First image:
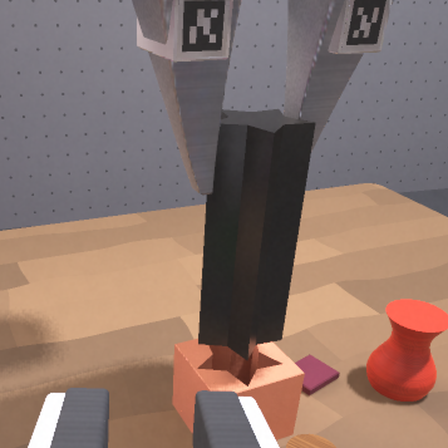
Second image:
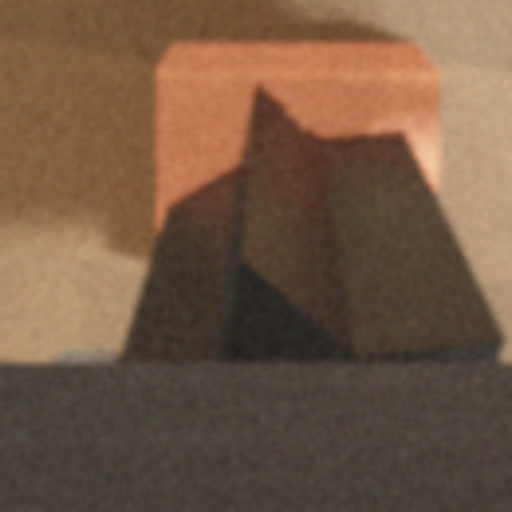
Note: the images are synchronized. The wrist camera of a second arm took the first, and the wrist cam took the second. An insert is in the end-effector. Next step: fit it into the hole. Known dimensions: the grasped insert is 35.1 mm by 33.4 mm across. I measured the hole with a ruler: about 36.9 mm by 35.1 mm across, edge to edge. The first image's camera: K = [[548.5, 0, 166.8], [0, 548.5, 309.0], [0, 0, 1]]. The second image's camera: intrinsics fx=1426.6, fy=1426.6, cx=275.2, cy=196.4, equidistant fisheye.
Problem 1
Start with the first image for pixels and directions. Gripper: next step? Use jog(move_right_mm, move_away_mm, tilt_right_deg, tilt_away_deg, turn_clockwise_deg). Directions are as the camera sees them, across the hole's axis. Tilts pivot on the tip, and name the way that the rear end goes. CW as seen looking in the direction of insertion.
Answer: jog(1.2, -1.5, 0, 0, 0)
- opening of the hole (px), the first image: [237, 357]
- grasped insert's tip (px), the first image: [237, 334]
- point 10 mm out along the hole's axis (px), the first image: [239, 338]
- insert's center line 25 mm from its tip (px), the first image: [242, 282]
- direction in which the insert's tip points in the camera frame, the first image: [-0.02, 0.85, 0.53]
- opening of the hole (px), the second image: [297, 206]
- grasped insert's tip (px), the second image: [298, 211]
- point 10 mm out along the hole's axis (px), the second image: [298, 223]
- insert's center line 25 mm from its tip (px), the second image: [301, 259]
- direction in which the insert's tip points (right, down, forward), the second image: [0.00, -0.23, 0.97]
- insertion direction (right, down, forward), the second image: [0.00, -0.23, 0.97]
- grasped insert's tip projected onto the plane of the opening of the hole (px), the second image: [297, 193]
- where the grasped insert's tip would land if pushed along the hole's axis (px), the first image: [235, 355]
